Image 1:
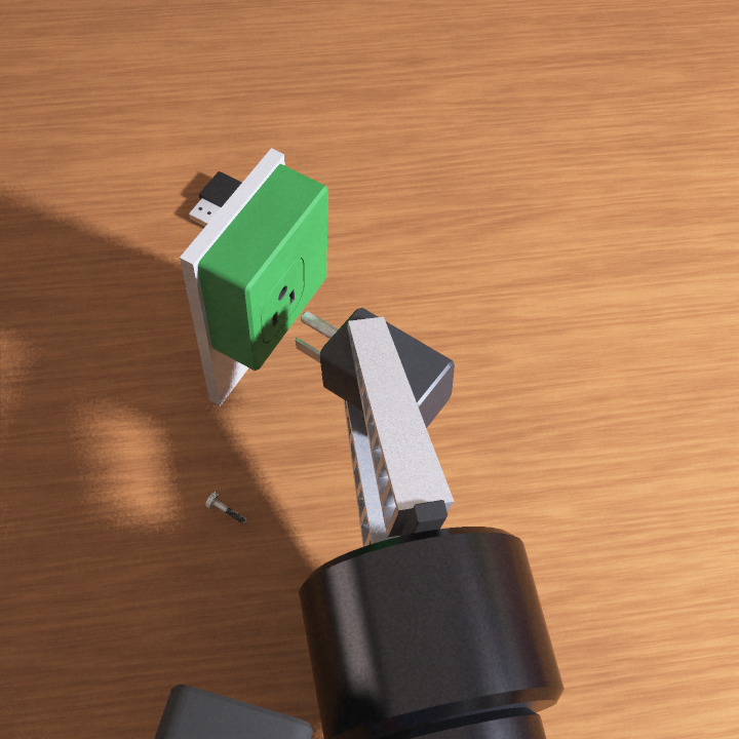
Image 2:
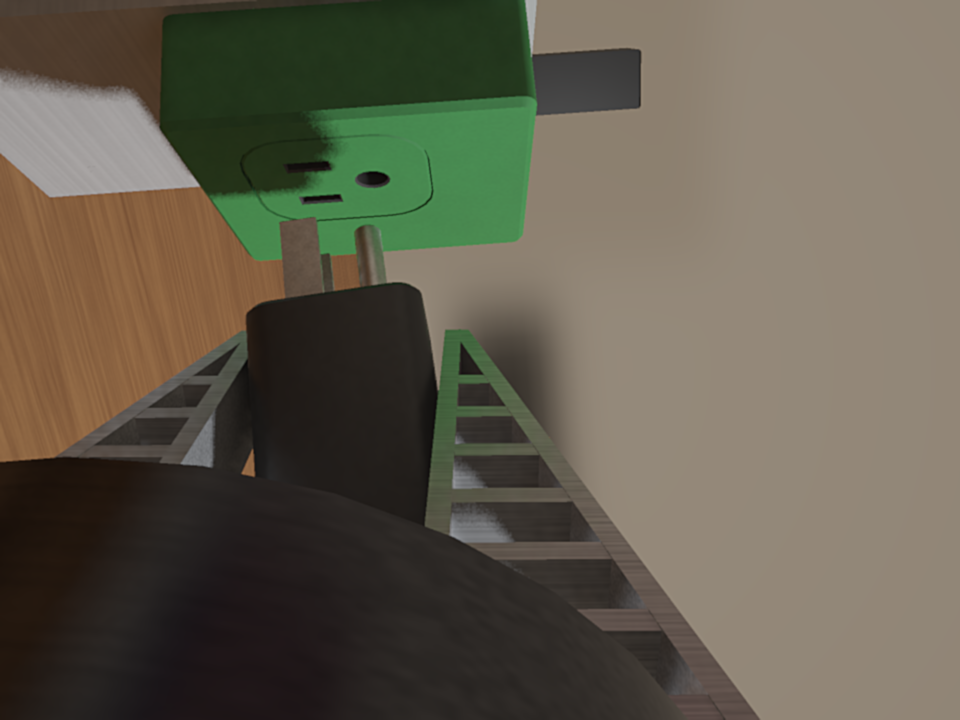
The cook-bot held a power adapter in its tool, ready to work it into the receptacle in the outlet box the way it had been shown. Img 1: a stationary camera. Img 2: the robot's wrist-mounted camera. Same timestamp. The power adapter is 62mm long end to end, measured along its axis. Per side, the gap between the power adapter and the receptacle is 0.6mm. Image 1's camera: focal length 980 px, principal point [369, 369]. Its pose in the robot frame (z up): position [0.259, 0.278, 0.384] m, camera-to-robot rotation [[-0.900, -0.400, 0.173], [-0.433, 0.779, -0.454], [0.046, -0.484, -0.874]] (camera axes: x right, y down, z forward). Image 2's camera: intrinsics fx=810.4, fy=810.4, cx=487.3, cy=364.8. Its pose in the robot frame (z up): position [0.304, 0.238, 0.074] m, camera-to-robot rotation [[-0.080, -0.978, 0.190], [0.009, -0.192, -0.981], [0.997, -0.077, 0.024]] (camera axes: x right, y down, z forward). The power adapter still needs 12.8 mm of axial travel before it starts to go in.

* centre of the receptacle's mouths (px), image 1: [283, 301]
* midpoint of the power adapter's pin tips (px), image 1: [304, 324]
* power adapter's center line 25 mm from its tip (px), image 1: [355, 355]
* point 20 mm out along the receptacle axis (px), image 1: [326, 323]
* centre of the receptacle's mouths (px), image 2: [341, 181]
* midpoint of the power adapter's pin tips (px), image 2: [334, 234]
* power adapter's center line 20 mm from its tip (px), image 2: [345, 334]
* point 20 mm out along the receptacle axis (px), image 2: [345, 280]
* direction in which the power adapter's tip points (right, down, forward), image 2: [-0.16, -0.92, 0.36]
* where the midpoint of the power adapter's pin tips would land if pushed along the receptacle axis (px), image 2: [332, 171]
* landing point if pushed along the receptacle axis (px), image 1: [277, 310]
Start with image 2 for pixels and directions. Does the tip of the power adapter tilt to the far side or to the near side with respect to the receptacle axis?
far side
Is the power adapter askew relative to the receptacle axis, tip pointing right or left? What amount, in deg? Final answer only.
4° left
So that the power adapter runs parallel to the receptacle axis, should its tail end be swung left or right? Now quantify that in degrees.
4° left
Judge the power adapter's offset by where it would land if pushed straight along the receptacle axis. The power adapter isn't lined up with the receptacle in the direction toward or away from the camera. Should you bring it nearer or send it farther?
Farther
